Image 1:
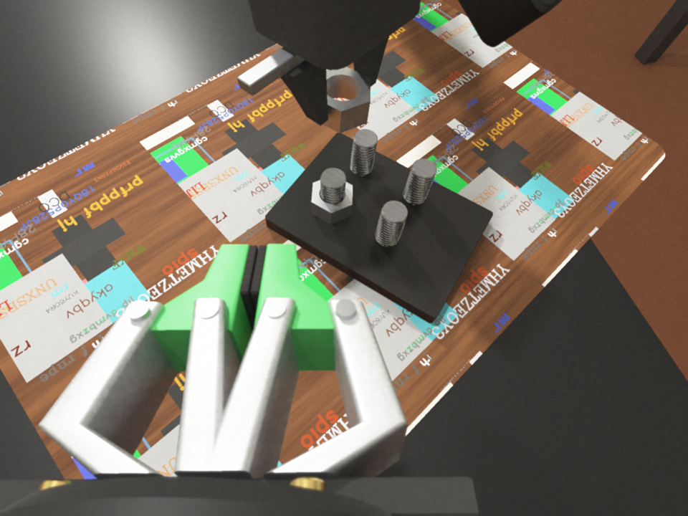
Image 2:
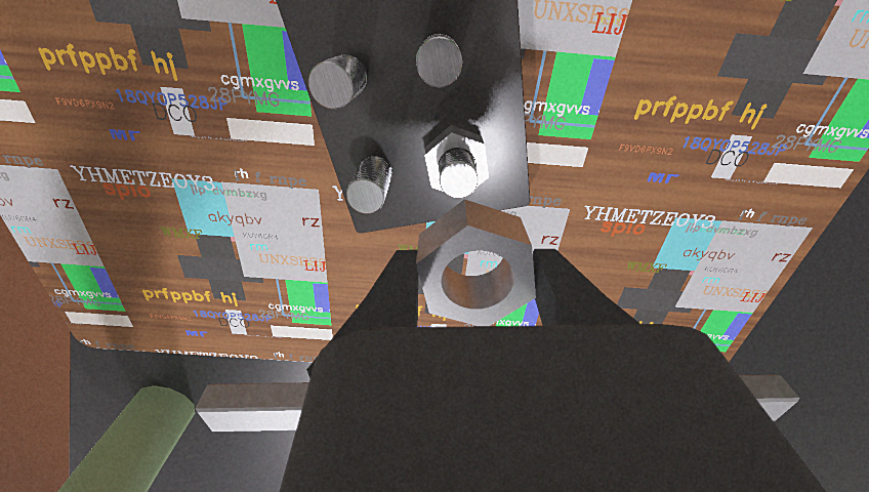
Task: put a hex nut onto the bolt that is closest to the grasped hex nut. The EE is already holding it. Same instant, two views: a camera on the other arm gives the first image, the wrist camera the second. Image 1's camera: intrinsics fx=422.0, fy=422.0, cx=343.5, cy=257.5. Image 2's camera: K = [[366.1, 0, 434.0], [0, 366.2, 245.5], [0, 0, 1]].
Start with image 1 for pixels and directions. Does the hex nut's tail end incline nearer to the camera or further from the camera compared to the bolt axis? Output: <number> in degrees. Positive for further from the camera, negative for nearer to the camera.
0.0
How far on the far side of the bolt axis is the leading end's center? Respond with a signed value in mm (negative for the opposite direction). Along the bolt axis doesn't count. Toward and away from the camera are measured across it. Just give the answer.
-3
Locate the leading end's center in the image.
(340, 110)
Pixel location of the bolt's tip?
(333, 177)
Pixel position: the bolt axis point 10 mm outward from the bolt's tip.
(334, 168)
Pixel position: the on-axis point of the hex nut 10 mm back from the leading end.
(341, 97)
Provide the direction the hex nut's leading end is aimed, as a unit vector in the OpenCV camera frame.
[-0.06, 0.45, 0.89]
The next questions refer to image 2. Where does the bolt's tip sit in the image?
(458, 180)
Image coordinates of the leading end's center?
(473, 249)
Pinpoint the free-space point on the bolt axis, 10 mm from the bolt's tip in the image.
(459, 188)
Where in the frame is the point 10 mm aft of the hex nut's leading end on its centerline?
(475, 267)
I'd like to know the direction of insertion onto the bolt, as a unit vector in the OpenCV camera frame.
[0.02, -0.52, 0.85]
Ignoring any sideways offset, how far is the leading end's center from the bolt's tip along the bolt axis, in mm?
70 mm
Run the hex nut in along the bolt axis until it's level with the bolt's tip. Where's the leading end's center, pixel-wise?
(462, 174)
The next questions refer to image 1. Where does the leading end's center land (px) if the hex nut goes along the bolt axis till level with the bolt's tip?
(335, 181)
